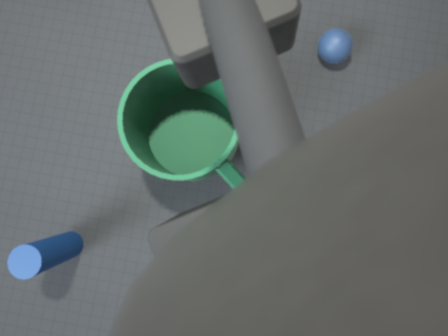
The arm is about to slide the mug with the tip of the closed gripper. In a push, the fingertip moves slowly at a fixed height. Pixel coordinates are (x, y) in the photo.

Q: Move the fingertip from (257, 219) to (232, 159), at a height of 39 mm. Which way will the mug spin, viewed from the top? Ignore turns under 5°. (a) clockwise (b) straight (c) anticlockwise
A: c
